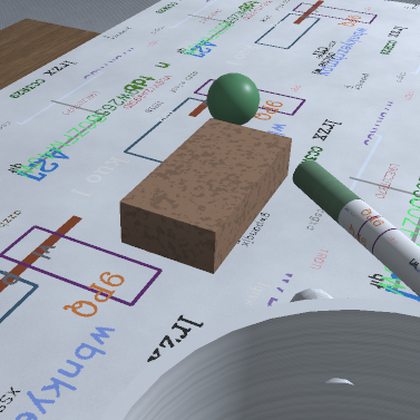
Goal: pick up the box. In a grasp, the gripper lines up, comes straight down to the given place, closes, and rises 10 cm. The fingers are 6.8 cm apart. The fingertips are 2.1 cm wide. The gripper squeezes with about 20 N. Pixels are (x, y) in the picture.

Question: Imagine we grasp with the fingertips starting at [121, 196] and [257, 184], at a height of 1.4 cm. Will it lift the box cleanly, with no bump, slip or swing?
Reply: No
